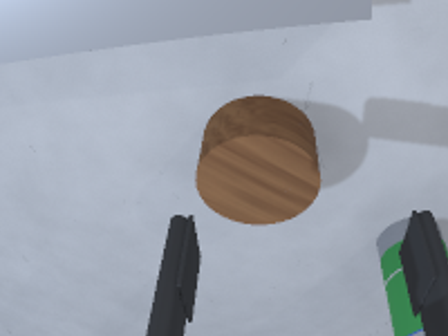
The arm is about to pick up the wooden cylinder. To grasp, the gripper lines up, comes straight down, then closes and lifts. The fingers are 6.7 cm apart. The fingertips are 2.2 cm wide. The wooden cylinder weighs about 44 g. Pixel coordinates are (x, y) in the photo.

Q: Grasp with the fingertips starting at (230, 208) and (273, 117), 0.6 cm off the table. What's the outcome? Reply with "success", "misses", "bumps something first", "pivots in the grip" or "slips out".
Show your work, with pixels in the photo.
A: Way in: a finger hits the wooden cylinder at (250, 143).
Answer: bumps something first
